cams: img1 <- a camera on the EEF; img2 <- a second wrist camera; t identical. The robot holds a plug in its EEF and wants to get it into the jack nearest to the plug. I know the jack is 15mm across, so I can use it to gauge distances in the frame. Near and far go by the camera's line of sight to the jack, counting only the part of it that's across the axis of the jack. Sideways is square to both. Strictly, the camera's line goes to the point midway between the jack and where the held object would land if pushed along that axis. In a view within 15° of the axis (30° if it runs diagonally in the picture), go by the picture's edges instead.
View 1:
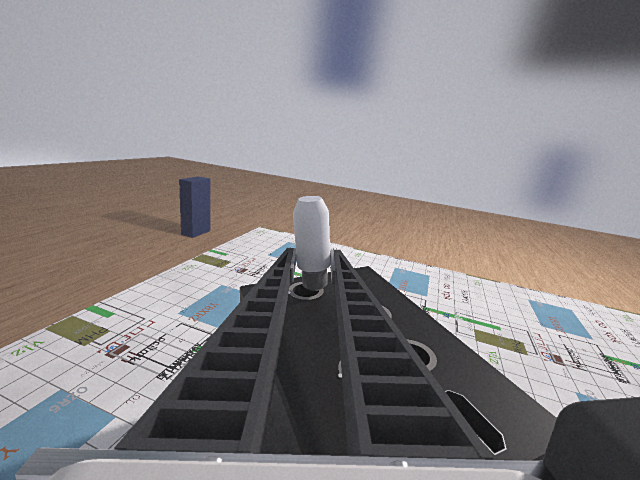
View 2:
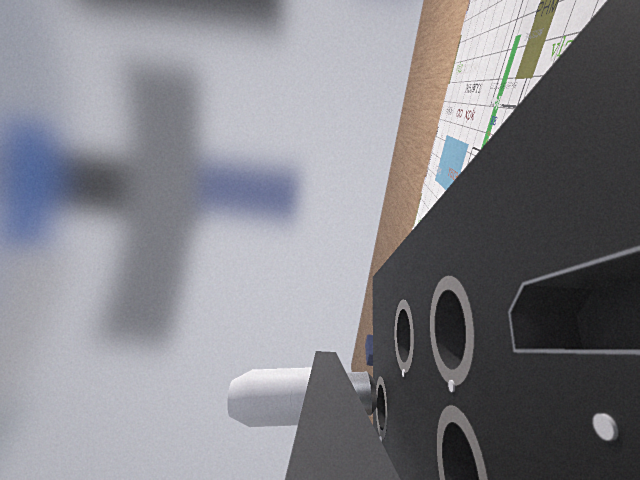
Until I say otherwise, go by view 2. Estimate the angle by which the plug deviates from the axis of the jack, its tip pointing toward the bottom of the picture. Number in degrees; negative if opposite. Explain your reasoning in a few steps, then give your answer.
Tip at (374, 392)
50 mm back along its center line: (236, 398)
If it were straight, that would be at (236, 385)
The difference has a component of 12.4 px toward the bottom of the picture
At about 3.09 px/mm, that's 12.4 / 3.09 = 4.0 mm
Its rear end leans asin(4.0 / 50) = 5° that way, so its tip points toward the top of the picture
So: -5

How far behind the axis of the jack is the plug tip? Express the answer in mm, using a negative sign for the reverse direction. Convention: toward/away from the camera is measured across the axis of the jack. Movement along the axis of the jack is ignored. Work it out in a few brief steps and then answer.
View 2: tip at (374, 392), jack at (381, 406)
View 1: tip at (315, 286), jack at (305, 290)
Let g be the gap along the axis, d the offset away from view 2's camera, and s the offset downward in view 2
s ≈ -4.4 mm
In view 2 it looks 2.2 mm out along the axis: 0.98 g + 0.2 d = 2.2
In view 1 it looks 5.2 mm across the axis (right is positive): -0.48 d - 0.88 s = 5.2
Solving: g = 2.8 mm, d = -2.8 mm
So: -2.8

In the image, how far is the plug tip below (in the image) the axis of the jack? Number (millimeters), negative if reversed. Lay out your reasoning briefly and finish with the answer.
Tip at (374, 392), jack at (381, 406)
Gap along the axis ≈ 2.8 mm
Pushed straight in, it lands at (382, 393)
Its miss has a component of 13.6 px toward the top of the picture
Scale that way ≈ 3.07 px/mm
Offset = 13.6 / 3.07 = 4.4 mm
So: -4.4

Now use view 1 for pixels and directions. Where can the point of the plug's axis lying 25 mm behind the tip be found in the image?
(312, 246)

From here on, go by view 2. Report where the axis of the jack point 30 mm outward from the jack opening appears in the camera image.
(298, 402)

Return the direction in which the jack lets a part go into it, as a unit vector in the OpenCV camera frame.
[1.00, 0.06, 0.01]

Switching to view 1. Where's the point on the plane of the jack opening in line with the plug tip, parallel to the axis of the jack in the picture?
(315, 290)

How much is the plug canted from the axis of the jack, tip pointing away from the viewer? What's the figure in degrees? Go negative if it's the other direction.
0

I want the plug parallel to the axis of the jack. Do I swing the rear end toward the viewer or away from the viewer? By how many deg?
0 degrees
